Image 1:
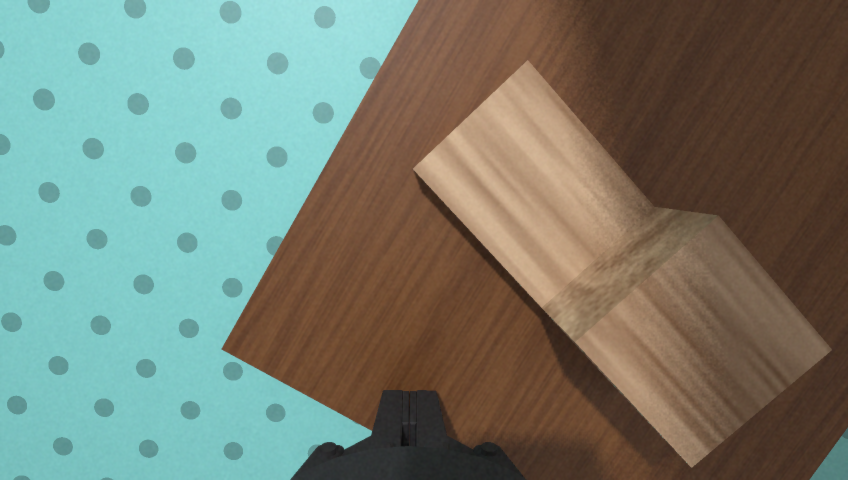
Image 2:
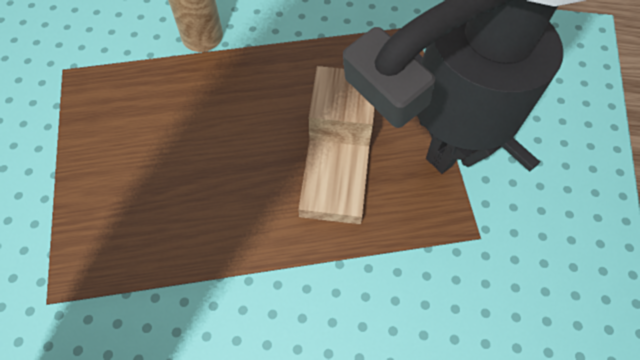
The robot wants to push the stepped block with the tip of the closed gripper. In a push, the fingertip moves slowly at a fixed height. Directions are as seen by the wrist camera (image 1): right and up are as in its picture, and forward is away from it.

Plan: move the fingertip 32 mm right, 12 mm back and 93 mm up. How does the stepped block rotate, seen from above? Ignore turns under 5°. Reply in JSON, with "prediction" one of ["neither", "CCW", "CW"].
{"prediction": "CW"}
